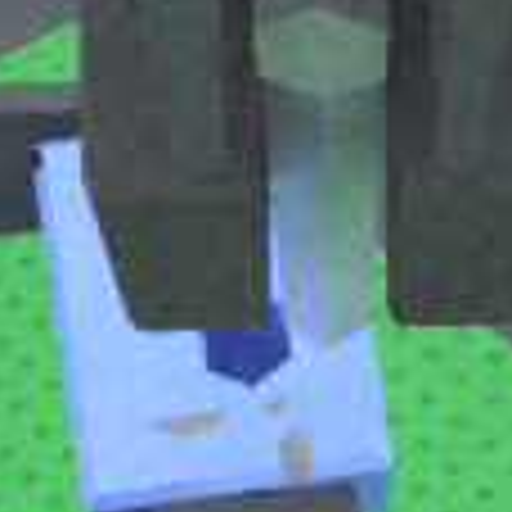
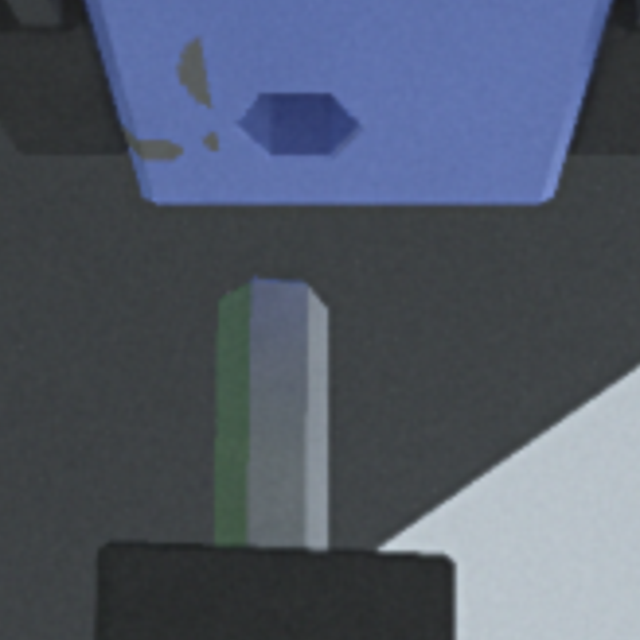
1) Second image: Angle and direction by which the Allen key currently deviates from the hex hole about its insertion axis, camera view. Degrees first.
11° clockwise
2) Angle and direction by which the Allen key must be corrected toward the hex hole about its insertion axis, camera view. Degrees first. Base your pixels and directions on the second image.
11° counterclockwise
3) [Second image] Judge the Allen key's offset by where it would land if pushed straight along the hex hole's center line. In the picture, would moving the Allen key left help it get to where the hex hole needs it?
No
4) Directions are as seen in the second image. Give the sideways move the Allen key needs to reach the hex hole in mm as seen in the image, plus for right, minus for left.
+1.6 mm
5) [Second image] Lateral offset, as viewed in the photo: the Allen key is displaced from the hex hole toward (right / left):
Left
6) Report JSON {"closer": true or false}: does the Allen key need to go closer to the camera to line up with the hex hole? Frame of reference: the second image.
{"closer": true}
